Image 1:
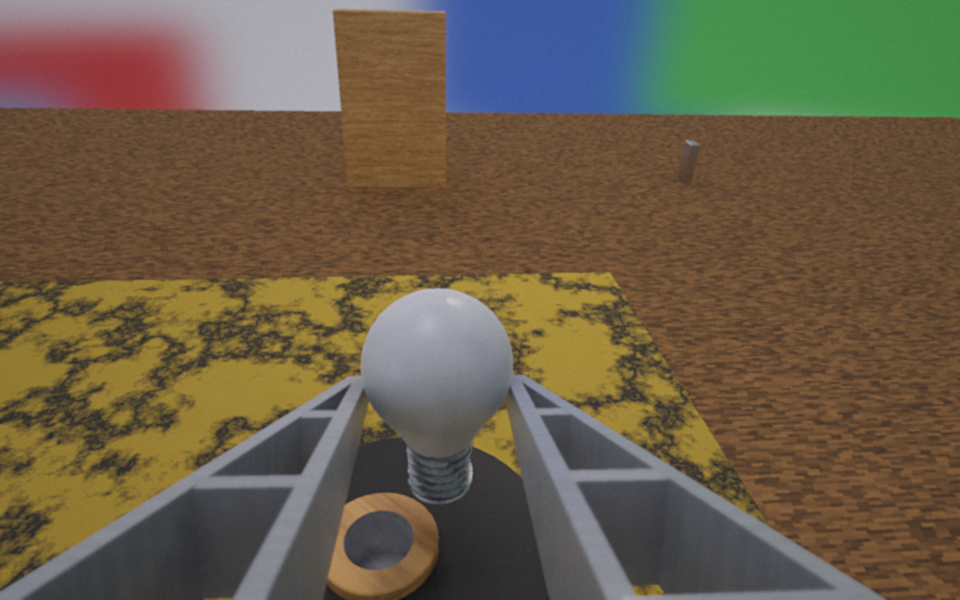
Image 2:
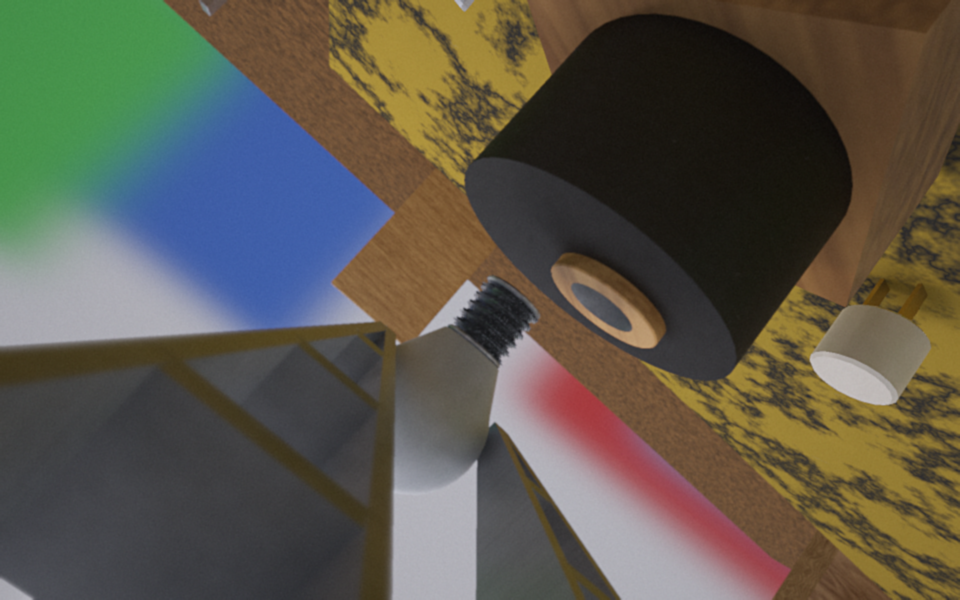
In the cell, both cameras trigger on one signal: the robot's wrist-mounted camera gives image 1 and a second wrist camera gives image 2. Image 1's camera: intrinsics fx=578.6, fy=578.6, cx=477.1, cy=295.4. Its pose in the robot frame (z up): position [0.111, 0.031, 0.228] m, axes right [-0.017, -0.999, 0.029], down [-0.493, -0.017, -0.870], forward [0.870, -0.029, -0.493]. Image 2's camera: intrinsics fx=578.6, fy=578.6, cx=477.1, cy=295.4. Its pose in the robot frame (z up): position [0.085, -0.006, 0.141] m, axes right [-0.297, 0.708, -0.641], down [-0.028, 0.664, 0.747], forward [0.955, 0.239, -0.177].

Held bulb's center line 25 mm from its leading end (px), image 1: (438, 407)
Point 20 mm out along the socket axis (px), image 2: (549, 371)
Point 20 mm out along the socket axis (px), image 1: (374, 483)
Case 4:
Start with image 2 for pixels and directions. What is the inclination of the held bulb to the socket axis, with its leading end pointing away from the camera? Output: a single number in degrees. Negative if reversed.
-1
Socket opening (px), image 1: (378, 538)
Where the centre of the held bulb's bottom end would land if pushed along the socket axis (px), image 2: (541, 265)
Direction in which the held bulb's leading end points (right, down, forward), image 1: [-0.01, 0.88, 0.48]
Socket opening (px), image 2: (601, 307)
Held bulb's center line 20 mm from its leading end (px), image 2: (463, 357)
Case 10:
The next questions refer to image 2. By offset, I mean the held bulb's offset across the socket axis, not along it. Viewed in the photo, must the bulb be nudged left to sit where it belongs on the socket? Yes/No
No
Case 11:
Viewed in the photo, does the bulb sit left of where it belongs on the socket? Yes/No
Yes
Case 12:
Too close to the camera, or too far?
Too far.
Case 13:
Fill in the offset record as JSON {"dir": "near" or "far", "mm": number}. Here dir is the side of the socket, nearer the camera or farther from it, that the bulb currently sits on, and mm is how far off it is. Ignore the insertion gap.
{"dir": "far", "mm": 3.5}
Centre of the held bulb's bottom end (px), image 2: (515, 295)
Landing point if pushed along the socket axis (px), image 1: (440, 508)
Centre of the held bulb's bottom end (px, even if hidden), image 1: (440, 482)
